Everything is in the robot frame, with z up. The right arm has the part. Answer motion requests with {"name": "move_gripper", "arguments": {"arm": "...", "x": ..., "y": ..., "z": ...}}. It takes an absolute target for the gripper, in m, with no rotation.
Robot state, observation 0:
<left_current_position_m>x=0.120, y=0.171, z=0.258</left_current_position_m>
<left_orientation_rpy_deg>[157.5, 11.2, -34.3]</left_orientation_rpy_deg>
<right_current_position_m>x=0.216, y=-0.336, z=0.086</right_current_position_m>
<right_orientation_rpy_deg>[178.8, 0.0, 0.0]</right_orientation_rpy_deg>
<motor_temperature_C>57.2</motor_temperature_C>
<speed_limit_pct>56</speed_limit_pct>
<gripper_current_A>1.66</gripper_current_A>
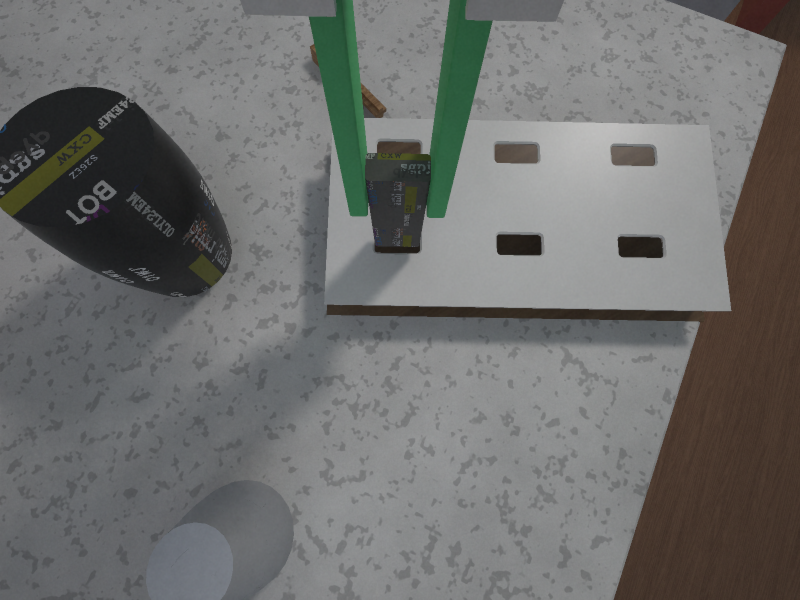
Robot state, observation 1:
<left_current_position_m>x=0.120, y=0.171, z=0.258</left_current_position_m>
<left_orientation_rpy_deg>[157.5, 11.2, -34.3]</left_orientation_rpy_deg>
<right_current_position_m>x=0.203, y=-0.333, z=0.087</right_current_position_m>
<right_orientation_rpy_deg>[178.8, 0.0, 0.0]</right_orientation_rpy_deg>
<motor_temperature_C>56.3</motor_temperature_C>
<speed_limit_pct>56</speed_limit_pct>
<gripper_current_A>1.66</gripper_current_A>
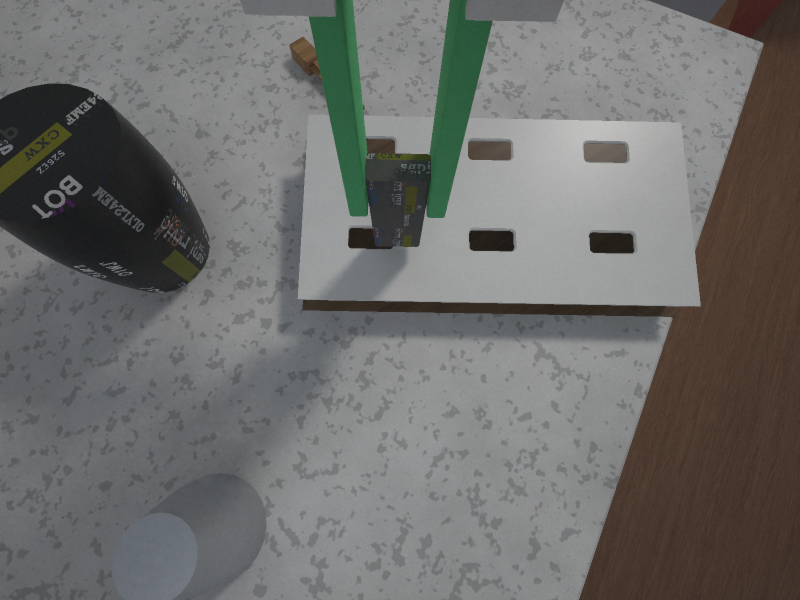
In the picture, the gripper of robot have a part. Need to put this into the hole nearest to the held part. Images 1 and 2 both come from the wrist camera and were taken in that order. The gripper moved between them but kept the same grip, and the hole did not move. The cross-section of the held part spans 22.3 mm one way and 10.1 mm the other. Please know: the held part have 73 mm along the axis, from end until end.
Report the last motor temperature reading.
56.3 C
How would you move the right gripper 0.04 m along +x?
{"name": "move_gripper", "arguments": {"arm": "right", "x": 0.243, "y": -0.333, "z": 0.087}}
